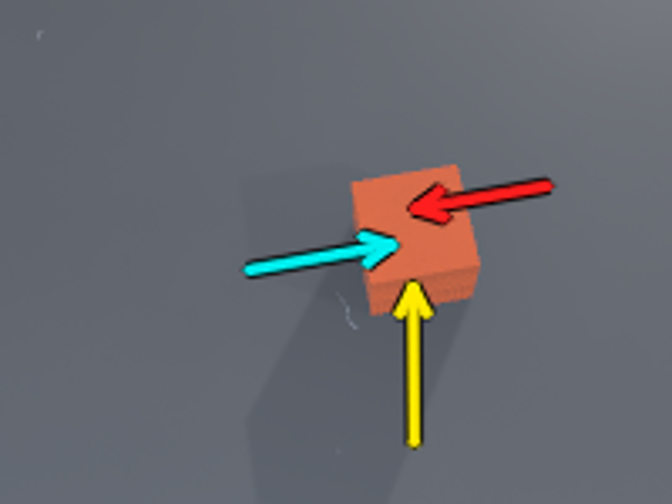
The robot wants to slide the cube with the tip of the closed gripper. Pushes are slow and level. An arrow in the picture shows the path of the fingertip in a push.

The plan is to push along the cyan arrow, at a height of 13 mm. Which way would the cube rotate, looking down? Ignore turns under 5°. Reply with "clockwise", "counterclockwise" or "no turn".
no turn
